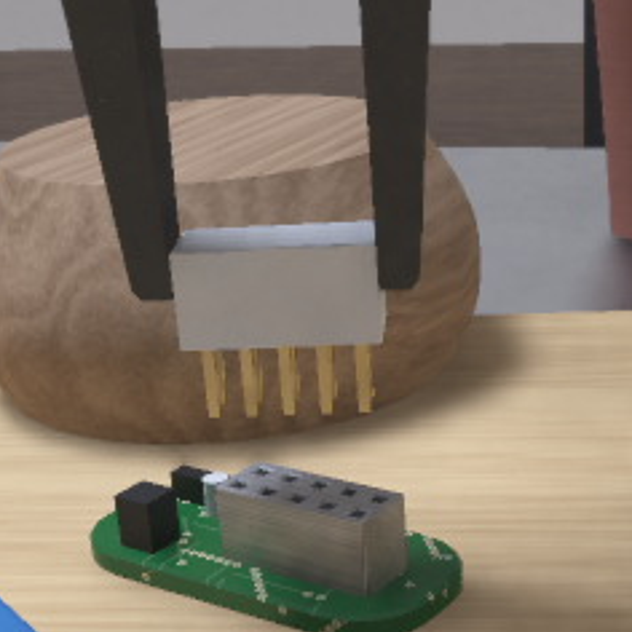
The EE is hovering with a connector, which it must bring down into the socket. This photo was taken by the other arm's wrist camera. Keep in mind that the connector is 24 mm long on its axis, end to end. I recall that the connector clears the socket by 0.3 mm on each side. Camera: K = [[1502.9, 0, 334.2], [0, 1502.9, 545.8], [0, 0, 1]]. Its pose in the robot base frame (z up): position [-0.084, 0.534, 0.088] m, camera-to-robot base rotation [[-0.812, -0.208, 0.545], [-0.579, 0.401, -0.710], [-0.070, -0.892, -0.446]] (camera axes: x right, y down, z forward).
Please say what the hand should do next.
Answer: Turn the connector 31 deg clockwise, as seen from its tail end. Shift the connector 1.2 mm right and 2.1 mm toward the camera. Then push it straight in.
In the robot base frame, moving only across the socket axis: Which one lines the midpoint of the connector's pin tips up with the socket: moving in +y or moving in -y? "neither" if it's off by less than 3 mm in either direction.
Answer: neither
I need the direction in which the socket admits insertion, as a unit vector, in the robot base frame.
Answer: [0.00, 0.00, -1.00]
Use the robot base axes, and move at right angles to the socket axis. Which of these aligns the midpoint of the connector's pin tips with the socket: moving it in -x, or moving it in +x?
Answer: -x
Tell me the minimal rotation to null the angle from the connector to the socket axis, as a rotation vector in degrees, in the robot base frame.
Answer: [0, 0, 0]
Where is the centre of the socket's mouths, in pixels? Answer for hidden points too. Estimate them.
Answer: (307, 490)
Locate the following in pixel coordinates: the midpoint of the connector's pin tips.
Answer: (291, 405)
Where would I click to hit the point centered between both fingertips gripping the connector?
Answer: (279, 287)
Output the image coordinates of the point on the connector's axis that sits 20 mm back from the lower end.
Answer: (279, 262)
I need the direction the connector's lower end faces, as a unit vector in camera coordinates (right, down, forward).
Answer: [0.07, 0.89, 0.45]
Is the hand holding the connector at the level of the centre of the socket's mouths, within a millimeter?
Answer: No
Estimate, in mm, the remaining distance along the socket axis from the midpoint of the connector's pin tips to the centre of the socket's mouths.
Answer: 11.9 mm
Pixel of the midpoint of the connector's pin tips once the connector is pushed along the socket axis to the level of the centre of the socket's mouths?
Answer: (298, 485)
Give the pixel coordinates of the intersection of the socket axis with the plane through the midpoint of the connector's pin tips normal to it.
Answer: (300, 410)
